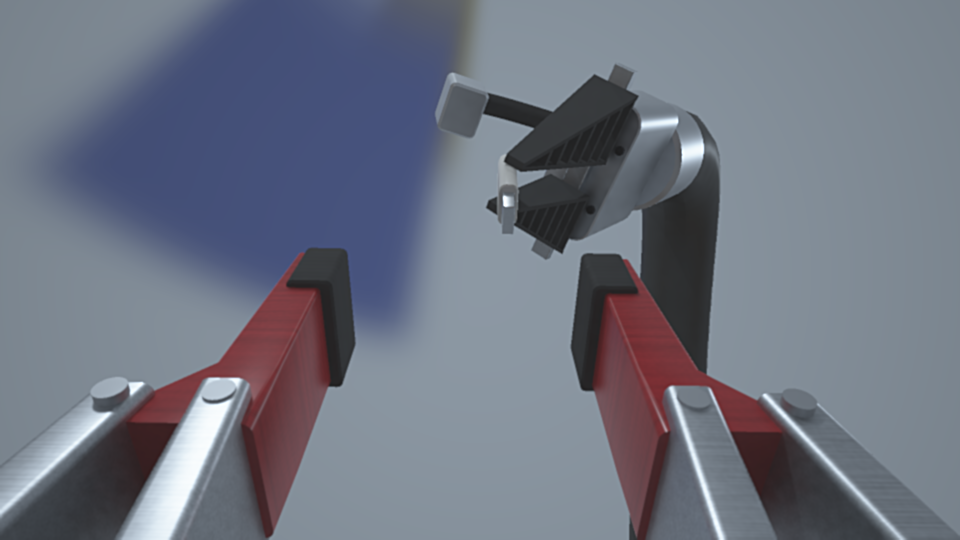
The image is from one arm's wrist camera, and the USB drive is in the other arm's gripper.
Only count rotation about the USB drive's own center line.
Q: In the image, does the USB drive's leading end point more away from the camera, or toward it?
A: toward
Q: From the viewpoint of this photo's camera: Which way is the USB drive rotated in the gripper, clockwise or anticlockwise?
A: anticlockwise
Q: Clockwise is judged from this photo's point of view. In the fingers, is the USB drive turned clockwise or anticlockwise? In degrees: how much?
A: 18° anticlockwise
